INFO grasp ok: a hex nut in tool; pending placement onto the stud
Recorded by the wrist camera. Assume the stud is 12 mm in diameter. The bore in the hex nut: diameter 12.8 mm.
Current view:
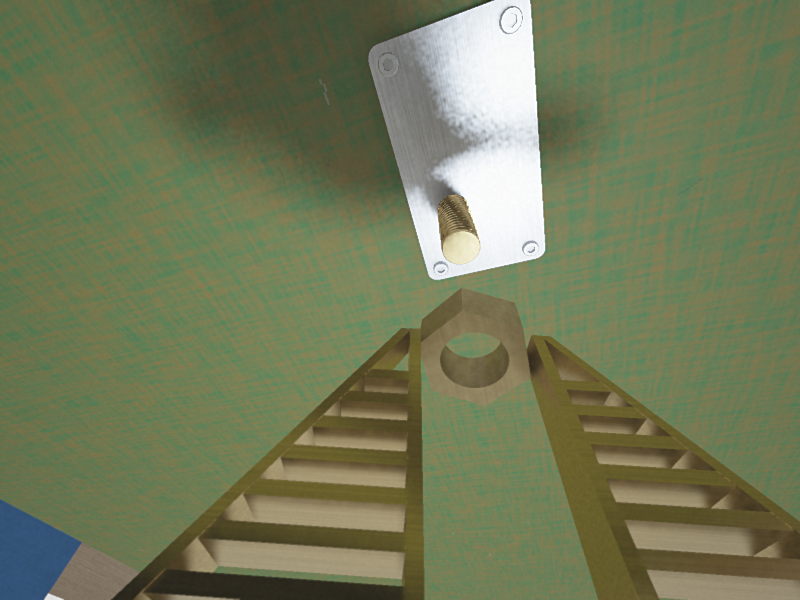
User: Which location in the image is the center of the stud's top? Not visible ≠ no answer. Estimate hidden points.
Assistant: (461, 248)
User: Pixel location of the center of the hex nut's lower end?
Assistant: (472, 333)
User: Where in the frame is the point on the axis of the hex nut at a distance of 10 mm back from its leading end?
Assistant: (474, 360)
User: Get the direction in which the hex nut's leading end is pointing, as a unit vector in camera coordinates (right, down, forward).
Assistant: [0.15, -0.46, 0.87]
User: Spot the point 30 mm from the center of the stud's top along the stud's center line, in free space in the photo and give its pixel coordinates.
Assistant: (473, 309)
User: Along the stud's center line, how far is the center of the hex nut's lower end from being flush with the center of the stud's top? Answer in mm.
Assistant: 38.4 mm
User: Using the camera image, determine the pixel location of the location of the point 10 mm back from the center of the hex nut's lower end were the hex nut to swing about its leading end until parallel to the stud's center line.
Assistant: (478, 367)
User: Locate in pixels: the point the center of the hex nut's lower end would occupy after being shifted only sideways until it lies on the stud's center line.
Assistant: (478, 333)
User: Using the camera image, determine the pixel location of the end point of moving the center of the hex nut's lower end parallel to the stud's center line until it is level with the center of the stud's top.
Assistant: (456, 248)
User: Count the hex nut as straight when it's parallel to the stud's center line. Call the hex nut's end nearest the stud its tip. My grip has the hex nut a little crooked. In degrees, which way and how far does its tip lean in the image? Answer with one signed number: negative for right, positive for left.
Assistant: -3°
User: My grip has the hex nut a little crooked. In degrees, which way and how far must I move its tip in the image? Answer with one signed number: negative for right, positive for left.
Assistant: 3°
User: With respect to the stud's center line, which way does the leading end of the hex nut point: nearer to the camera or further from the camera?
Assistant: Further
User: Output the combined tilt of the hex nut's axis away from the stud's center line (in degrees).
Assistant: 11
